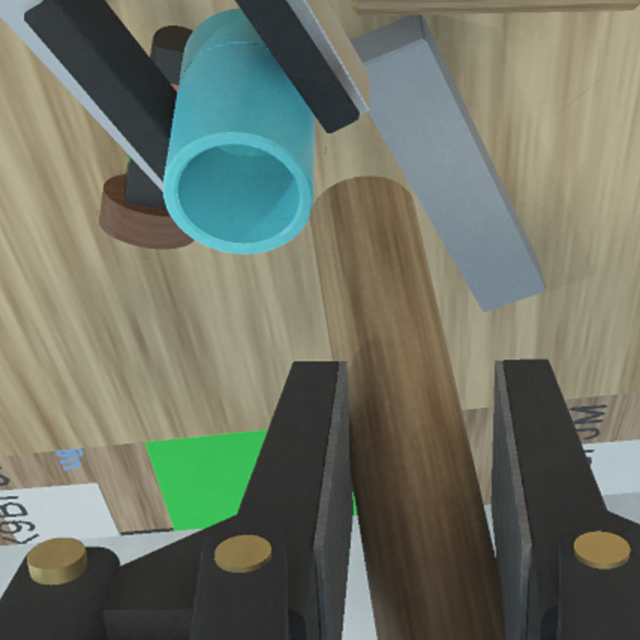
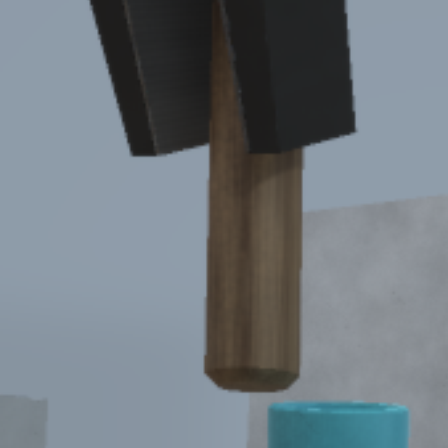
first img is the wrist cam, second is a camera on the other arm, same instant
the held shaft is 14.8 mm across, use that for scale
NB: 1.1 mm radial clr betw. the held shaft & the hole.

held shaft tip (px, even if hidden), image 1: (360, 204)
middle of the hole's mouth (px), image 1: (239, 197)
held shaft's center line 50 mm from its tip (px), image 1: (421, 515)
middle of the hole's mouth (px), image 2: (339, 405)
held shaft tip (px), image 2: (252, 387)
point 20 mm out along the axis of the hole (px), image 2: (341, 270)
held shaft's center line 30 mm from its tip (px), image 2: (255, 203)
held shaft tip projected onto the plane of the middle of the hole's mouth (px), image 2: (252, 399)
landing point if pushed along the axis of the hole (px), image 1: (360, 196)

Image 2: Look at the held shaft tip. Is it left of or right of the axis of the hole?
left

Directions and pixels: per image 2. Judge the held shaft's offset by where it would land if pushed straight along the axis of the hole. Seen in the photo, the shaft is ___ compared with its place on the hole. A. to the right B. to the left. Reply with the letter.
B

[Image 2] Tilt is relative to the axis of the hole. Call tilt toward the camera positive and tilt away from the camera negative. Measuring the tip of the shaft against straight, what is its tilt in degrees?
+11°

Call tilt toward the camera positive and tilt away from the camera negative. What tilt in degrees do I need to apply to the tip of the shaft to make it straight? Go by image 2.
-11°

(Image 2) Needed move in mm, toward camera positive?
10.7 mm

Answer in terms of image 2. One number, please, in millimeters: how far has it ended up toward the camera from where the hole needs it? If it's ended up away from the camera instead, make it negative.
-10.7 mm
